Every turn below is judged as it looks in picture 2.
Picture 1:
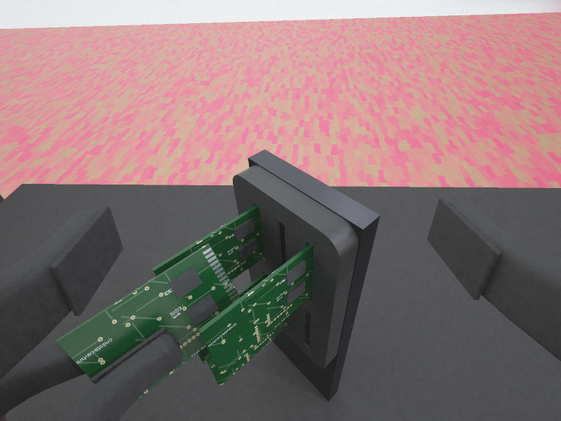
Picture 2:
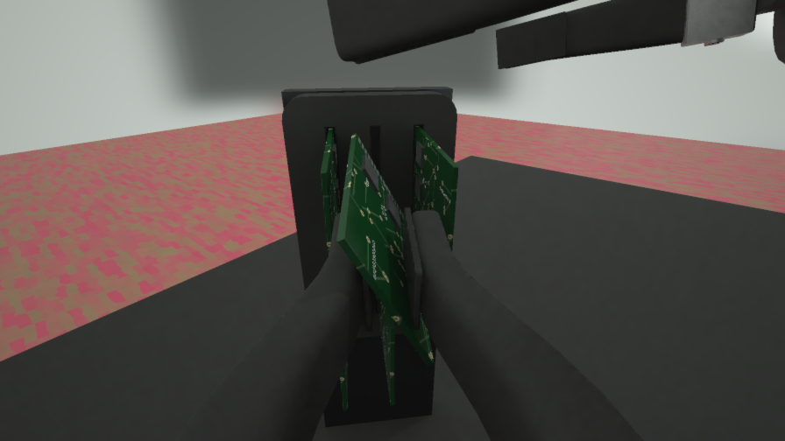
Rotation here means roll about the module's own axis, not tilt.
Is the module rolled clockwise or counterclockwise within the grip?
Counterclockwise

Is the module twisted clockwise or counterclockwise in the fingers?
Counterclockwise
